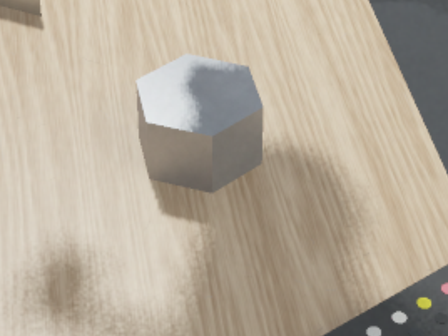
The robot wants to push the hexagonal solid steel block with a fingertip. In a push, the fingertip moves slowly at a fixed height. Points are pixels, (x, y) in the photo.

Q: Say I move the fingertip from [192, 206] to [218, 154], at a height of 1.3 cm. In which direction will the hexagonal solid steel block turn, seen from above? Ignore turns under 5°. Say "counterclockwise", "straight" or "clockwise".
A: counterclockwise
